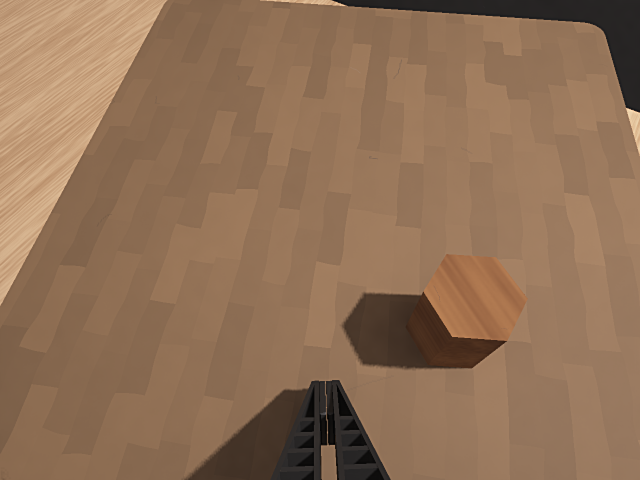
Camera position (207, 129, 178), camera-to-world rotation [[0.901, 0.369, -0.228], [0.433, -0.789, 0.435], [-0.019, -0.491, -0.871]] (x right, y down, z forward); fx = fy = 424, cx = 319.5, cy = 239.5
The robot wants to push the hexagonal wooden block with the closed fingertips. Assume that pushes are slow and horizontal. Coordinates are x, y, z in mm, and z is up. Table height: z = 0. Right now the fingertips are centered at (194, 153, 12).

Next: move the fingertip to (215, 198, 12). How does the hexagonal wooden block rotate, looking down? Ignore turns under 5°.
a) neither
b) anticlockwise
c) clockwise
c
